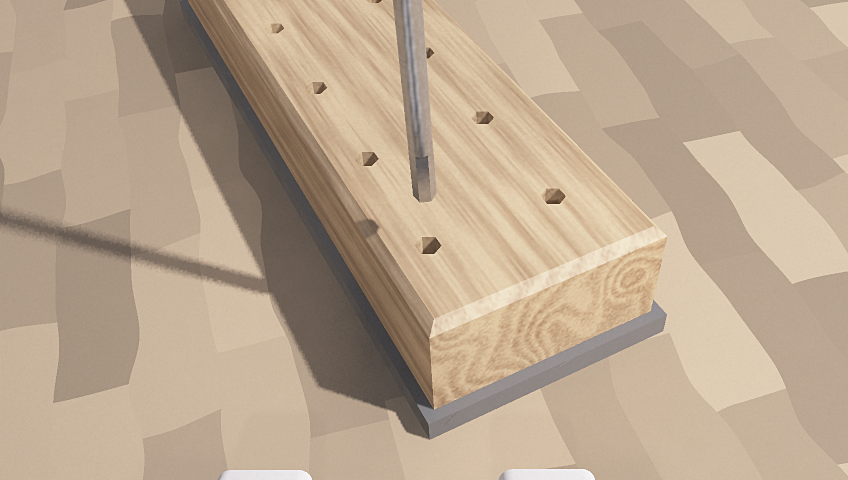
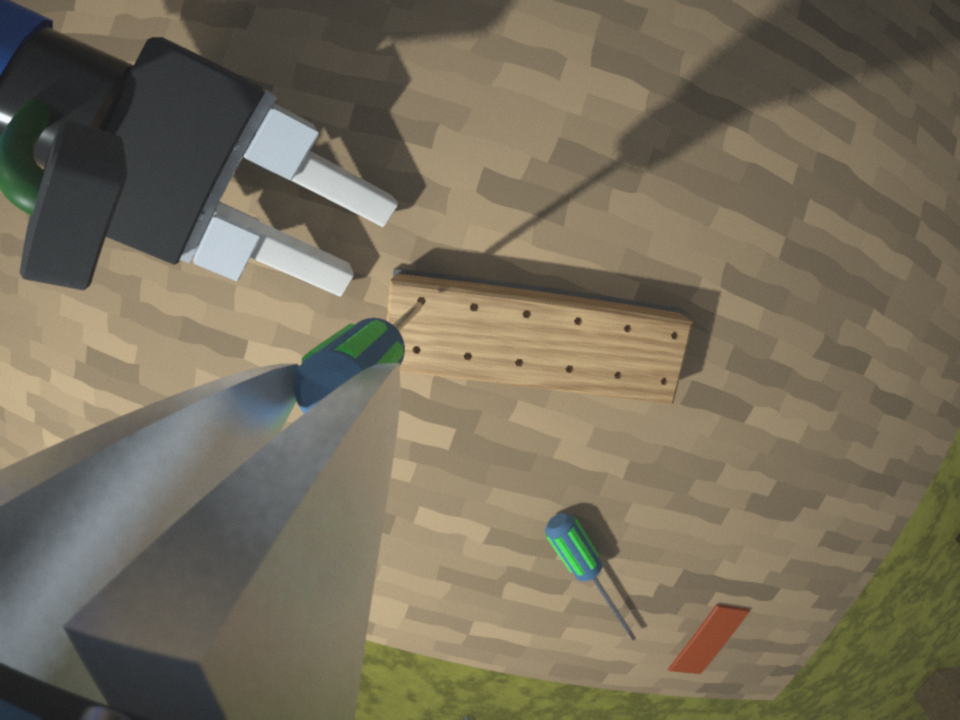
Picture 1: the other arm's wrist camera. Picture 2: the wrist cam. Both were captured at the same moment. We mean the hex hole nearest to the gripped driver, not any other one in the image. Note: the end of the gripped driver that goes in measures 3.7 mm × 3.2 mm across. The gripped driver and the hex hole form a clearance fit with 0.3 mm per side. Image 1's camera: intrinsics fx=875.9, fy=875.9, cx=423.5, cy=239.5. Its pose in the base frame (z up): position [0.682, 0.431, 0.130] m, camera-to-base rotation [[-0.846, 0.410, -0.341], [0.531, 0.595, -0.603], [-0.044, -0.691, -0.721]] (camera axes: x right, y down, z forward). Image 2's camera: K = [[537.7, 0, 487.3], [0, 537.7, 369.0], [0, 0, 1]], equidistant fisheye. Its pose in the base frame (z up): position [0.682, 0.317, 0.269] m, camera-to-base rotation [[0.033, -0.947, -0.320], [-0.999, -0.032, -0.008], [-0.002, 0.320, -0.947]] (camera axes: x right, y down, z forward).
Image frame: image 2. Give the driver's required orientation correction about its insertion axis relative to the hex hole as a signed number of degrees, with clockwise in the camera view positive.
7°

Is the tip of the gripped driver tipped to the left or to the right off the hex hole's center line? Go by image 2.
Right

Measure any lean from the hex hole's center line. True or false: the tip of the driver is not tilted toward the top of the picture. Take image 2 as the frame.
True

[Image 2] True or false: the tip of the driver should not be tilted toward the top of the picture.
False
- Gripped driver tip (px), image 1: x=424, y=195
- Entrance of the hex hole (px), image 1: x=428, y=245
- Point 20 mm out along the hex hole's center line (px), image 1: x=422, y=151
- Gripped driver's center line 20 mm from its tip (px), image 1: x=415, y=95
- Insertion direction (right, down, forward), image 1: [0.04, 0.69, 0.72]
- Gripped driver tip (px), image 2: x=419, y=306
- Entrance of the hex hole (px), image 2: x=421, y=300
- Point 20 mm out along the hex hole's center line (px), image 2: x=415, y=310
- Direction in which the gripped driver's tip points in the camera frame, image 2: [0.04, -0.27, 0.96]
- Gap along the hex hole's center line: 1.09 cm
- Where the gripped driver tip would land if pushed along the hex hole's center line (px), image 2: x=421, y=301
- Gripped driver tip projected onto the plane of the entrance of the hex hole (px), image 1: x=427, y=244

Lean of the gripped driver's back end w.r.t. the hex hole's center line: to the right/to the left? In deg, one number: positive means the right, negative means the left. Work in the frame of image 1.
-1

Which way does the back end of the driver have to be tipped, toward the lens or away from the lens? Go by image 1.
Away from the lens

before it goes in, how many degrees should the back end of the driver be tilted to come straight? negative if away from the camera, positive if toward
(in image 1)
-4°
